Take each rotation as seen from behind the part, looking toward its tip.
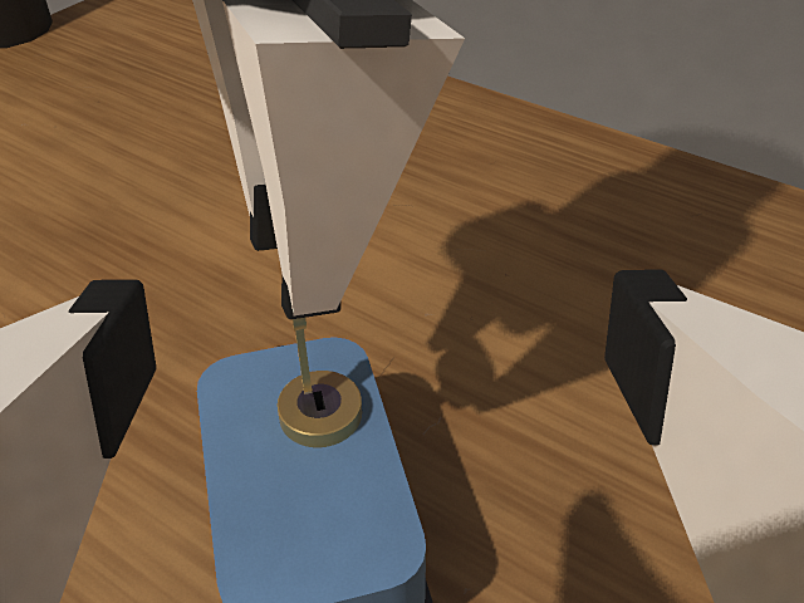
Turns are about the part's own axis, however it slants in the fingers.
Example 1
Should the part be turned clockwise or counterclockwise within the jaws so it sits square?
Counterclockwise
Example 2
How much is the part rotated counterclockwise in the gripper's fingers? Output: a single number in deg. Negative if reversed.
-9
